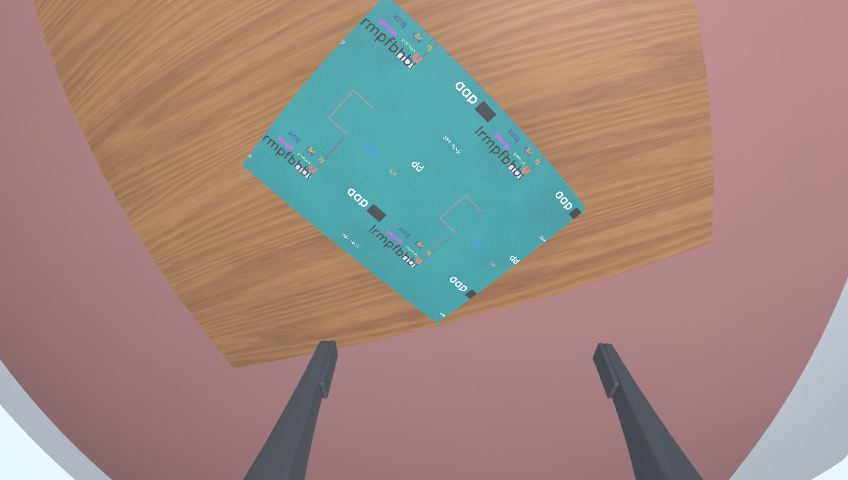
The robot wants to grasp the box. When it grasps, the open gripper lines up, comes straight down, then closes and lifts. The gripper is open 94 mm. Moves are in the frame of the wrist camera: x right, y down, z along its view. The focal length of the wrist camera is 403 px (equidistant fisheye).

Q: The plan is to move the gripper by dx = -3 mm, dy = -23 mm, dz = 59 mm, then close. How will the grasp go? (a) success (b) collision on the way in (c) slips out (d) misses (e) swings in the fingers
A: c
